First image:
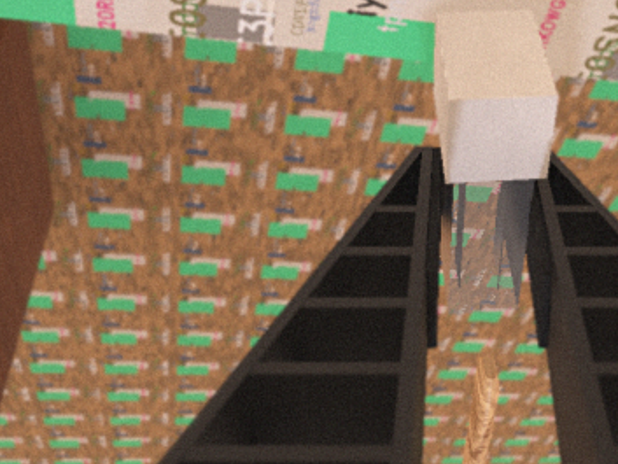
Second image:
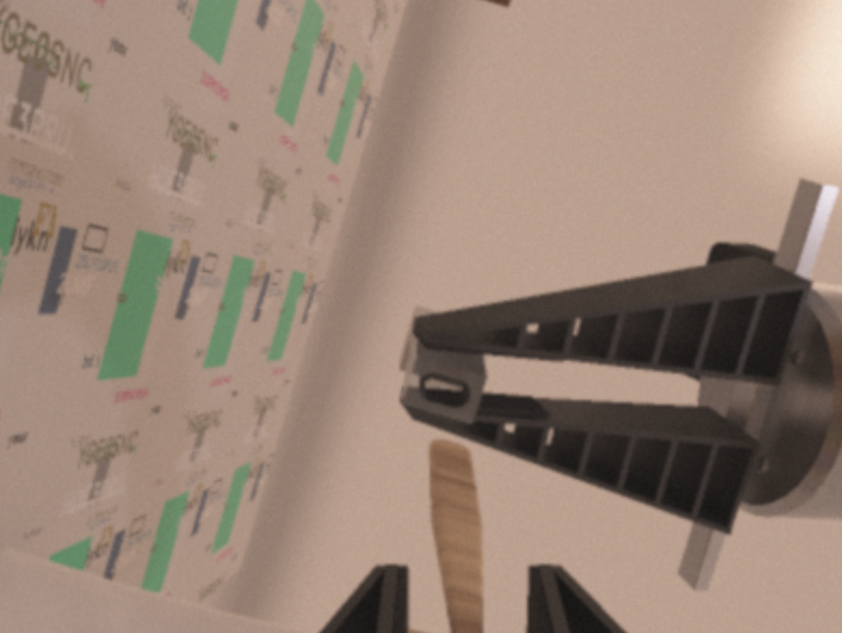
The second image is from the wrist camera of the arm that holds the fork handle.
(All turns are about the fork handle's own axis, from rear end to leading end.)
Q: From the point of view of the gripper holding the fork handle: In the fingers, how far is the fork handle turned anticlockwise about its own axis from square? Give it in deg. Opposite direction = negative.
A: -16.8
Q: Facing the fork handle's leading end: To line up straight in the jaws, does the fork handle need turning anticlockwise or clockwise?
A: Clockwise
